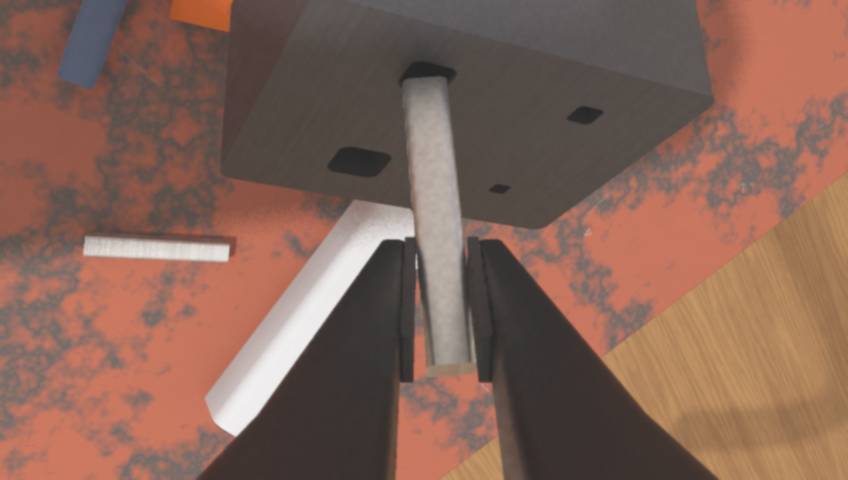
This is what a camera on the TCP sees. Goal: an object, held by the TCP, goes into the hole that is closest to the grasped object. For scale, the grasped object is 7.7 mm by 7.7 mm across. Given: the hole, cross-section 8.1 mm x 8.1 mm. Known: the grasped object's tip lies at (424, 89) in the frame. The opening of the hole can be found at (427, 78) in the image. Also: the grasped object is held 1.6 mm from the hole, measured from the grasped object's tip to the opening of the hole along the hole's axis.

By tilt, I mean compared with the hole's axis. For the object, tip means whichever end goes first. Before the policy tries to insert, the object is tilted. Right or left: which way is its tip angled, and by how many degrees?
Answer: Left, 3 degrees
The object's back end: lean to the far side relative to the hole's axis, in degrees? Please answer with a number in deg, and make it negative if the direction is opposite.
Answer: 2
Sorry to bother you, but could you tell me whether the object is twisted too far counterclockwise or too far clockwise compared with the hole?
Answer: Counterclockwise
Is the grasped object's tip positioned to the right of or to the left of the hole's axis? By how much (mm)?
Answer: 0 mm
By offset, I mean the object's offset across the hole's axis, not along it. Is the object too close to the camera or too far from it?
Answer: Too far
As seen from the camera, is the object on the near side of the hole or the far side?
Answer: far
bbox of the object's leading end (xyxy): [402, 75, 447, 102]
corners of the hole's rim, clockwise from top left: (415, 60), (458, 71), (437, 94), (396, 85)
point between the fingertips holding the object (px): (441, 256)
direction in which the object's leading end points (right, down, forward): [-0.08, -0.92, 0.37]
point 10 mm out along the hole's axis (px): (428, 128)
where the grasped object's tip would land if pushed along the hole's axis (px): (424, 81)
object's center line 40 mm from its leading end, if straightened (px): (432, 306)
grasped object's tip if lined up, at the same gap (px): (427, 86)
